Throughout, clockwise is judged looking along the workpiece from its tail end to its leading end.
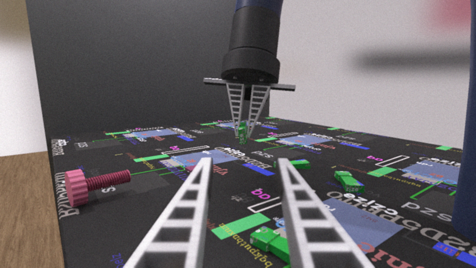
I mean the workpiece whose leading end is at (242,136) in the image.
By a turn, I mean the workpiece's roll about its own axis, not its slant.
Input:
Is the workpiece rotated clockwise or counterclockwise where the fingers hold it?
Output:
Clockwise
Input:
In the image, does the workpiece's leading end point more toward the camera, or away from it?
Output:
Toward
